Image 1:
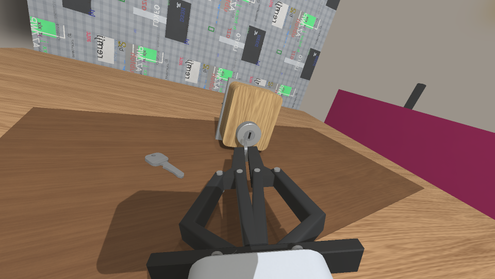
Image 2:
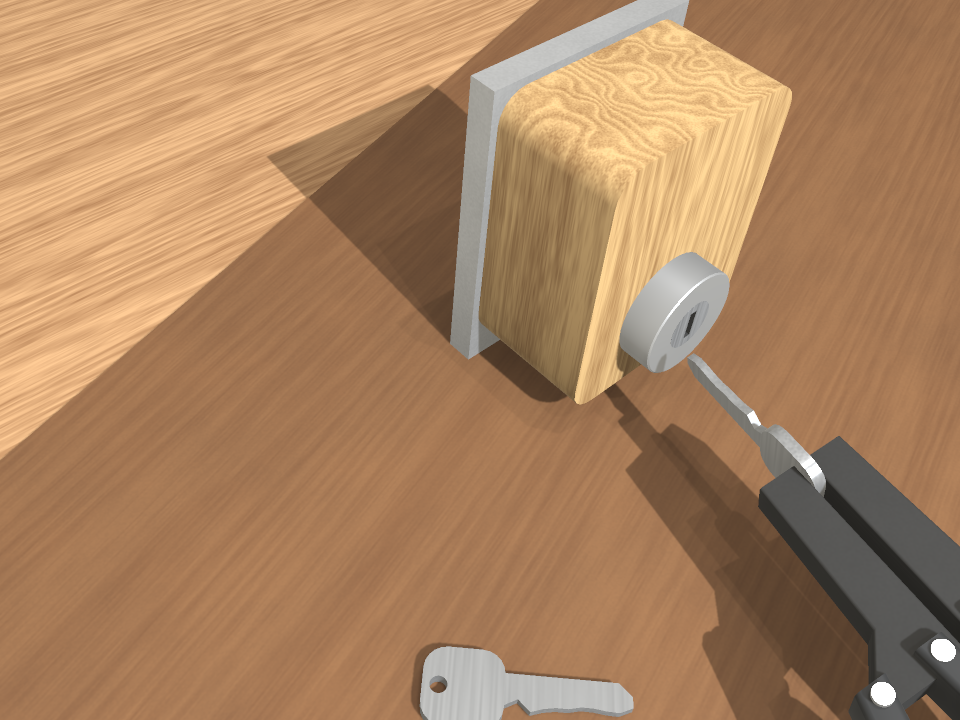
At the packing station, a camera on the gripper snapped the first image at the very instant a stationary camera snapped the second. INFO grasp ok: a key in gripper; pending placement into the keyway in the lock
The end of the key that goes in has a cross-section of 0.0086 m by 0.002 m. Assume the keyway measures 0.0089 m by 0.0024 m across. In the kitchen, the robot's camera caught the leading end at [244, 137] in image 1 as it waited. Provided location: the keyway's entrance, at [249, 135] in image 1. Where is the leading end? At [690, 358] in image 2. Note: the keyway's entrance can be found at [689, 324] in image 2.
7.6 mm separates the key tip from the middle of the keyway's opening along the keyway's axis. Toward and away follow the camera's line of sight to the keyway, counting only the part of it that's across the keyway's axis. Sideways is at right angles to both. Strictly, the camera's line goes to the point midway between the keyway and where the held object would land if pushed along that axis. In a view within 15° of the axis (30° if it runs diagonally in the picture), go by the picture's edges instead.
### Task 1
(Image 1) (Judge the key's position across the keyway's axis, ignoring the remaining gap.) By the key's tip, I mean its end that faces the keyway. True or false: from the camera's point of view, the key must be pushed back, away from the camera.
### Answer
True
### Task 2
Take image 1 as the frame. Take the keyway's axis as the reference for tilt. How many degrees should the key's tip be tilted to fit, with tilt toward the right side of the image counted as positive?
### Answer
-9°
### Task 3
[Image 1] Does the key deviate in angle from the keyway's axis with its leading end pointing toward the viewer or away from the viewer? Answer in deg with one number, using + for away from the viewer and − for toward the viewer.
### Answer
8
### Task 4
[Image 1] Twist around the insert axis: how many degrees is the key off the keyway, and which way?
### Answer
17°, counterclockwise
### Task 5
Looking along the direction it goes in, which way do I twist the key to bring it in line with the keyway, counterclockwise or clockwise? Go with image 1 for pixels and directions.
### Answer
Twist it 17° clockwise.
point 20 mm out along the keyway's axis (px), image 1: [254, 142]
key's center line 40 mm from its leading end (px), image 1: [245, 152]
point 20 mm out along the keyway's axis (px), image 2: [751, 370]
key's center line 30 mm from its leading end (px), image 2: [769, 443]
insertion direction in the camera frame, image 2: [-0.67, -0.58, 0.46]
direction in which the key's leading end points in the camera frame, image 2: [-0.51, -0.67, 0.54]
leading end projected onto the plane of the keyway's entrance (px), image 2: [667, 340]
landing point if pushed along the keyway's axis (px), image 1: [242, 134]
